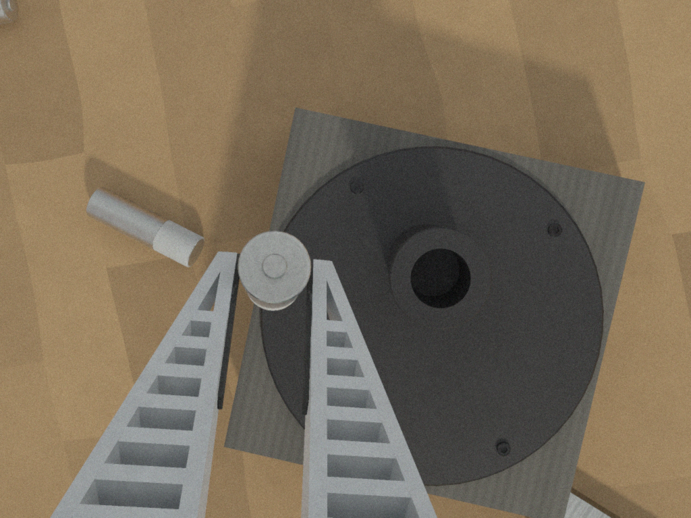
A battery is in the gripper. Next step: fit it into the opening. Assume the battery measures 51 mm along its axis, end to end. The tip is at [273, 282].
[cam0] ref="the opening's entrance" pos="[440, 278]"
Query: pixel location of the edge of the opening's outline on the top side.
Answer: [440, 248]
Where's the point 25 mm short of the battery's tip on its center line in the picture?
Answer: [273, 275]
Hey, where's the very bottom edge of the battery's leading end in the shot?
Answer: [273, 310]
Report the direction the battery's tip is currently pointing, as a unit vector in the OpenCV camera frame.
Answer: [-0.10, 0.09, 0.99]
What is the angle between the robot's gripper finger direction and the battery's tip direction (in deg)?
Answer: 48
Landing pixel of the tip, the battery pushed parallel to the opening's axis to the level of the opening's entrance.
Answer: [279, 279]
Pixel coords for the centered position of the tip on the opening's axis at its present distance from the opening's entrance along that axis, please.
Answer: [444, 282]
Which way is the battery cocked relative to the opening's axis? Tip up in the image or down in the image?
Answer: down
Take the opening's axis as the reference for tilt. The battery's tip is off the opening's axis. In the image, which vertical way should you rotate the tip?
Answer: Up
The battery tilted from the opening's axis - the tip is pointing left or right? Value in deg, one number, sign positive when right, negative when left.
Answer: -8
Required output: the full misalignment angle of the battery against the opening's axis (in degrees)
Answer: 12
